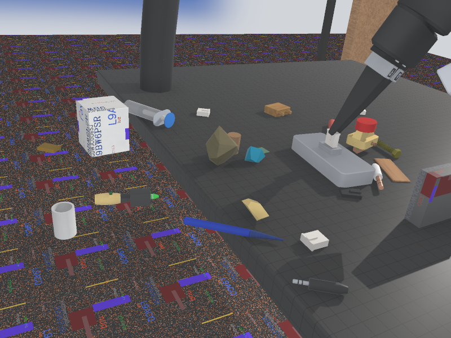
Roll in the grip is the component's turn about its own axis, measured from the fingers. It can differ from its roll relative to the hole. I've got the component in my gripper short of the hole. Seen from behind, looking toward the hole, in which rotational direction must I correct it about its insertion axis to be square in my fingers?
Counter-clockwise
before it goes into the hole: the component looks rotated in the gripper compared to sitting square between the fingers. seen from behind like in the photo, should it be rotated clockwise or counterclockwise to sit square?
counterclockwise
